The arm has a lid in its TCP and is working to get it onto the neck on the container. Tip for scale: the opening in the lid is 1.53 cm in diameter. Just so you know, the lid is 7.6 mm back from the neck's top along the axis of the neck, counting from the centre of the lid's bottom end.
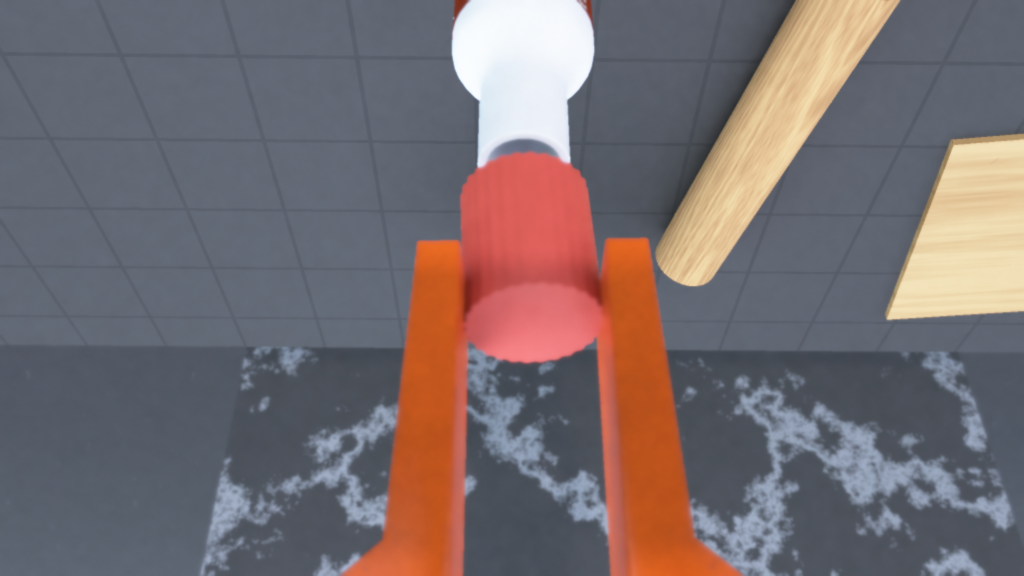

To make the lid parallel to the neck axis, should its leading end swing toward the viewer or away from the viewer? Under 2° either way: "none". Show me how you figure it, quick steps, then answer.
Leading end at x=524, y=197
20 mm back along its center line: x=532, y=303
If it were straight, that would be at x=524, y=304
The difference has a component of 1.0 px toward the viewer
At about 4.05 px/mm, that's 1.0 / 4.05 = 0.2 mm
Its tail end leans asin(0.2 / 20) = 1° that way, so its leading end points away from the viewer
Final answer: none
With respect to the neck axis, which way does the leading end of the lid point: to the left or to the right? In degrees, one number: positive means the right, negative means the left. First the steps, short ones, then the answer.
Leading end at x=524, y=197
20 mm back along its center line: x=532, y=303
If it were straight, that would be at x=524, y=304
The difference has a component of 7.7 px to the right
At about 7.11 px/mm, that's 7.7 / 7.11 = 1.1 mm
Its tail end leans asin(1.1 / 20) = 3° that way, so its leading end points to the left
Final answer: -3
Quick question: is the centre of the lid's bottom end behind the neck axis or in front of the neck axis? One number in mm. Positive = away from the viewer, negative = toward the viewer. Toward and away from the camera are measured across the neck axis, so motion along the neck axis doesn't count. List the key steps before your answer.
Leading end at x=524, y=197, neck at x=523, y=165
Gap along the axis ≈ 7.6 mm
Pushed straight on, it lands at x=523, y=161
Its miss has a component of 4.3 px toward the viewer
Scale that way ≈ 4.37 px/mm
Offset = 4.3 / 4.37 = 1.0 mm
Final answer: -1.0
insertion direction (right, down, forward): [0.00, -0.81, 0.58]
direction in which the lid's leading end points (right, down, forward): [-0.05, -0.80, 0.59]
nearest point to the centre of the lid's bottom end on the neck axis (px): x=524, y=201
